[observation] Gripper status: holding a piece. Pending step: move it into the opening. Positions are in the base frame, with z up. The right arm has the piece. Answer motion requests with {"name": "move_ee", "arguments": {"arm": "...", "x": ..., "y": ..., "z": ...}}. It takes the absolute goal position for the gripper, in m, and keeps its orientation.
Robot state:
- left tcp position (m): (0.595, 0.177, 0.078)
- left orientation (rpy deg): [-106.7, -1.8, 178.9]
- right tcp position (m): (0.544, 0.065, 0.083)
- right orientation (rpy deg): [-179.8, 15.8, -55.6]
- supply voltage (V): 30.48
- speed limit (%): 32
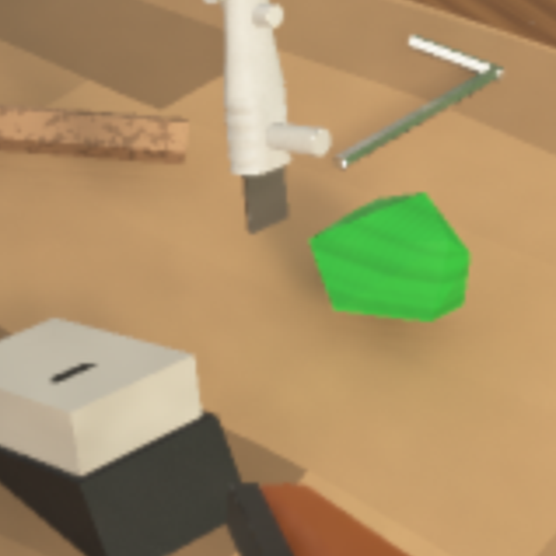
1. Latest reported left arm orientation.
[-106.7, -1.8, 178.9]

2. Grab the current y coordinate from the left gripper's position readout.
0.177

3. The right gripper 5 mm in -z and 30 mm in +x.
{"name": "move_ee", "arguments": {"arm": "right", "x": 0.574, "y": 0.065, "z": 0.078}}
